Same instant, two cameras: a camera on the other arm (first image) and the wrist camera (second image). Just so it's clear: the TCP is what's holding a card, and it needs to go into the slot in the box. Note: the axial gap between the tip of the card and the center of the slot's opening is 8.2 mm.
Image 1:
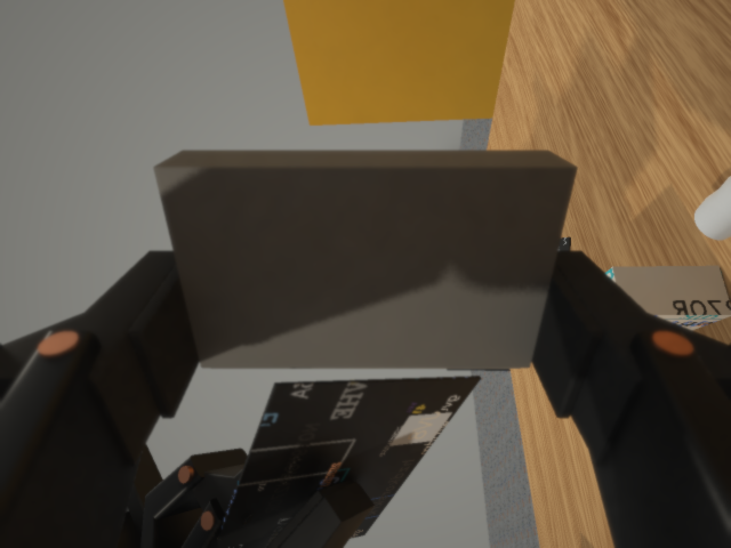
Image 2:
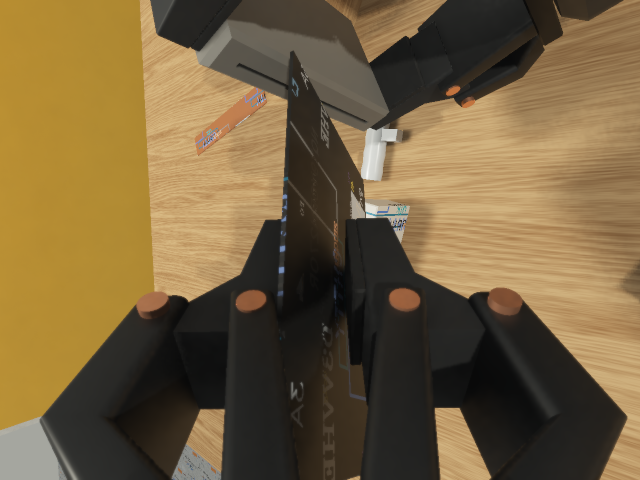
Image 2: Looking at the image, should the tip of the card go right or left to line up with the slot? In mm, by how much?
2.3 mm left
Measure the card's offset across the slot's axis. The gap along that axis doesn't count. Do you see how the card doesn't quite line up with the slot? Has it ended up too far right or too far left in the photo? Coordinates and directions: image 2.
It's ended up too far right.
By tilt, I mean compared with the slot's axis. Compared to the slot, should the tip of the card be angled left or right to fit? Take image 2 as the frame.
Left.
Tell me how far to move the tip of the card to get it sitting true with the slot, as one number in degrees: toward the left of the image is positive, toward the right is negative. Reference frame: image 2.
14°
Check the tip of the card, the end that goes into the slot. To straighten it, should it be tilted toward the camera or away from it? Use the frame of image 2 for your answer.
Toward the camera
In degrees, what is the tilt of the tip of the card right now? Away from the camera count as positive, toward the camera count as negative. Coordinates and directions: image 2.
+16°
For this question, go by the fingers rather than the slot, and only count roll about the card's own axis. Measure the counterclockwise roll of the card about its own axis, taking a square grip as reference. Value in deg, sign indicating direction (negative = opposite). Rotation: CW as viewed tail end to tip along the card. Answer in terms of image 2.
22
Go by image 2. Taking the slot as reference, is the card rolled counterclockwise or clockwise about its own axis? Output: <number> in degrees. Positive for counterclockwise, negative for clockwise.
-21
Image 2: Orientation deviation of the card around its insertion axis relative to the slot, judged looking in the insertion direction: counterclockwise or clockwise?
clockwise
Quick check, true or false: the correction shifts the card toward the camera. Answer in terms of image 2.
True
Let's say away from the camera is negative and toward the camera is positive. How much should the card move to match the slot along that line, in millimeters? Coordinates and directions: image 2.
+4.5 mm
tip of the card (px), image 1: (391, 379)
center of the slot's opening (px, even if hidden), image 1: (369, 351)
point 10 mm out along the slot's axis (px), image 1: (369, 386)
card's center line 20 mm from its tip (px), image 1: (361, 431)
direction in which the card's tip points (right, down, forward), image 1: [0.35, -0.79, -0.51]
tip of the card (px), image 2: (334, 128)
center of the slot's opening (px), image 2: (315, 99)
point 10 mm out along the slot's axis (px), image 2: (325, 129)
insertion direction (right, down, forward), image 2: [-0.30, -0.92, 0.26]
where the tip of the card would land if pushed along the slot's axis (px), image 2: (325, 105)
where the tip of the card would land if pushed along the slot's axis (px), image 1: (392, 350)
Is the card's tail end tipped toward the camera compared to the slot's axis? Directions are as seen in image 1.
no
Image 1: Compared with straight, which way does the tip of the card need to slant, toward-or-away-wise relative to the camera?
Away from the camera
